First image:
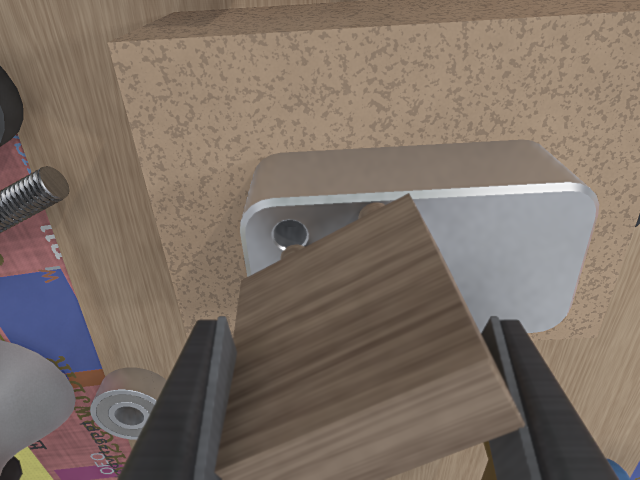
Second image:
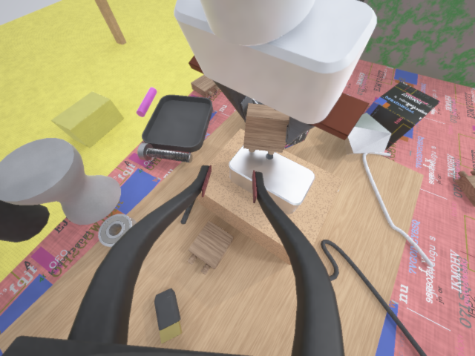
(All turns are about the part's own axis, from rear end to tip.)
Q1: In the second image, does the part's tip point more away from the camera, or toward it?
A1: Away

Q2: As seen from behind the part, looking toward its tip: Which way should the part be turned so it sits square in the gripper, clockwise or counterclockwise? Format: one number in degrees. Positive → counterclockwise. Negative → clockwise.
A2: -30.1
